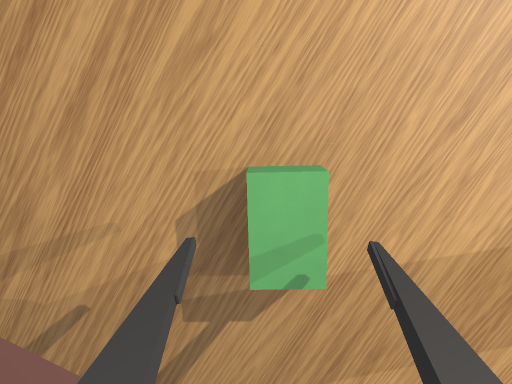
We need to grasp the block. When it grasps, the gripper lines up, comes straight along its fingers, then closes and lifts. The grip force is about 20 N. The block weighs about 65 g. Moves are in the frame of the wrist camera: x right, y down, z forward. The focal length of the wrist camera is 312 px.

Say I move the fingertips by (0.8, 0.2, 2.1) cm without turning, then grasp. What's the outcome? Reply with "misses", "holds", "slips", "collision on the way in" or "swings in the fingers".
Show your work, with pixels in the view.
Open fingertips: (217, 238) and (367, 241)
Their height above the table: 2.3 cm
Way in: clear.
The fingers overlap it by 0.5 cm from their tips.
Width at the pads: 4.2 cm
Once gripped, the pads press on it head-on.
Weight: about 65 g
Center of mass: (286, 225)
The pads can hold that.
Answer: holds
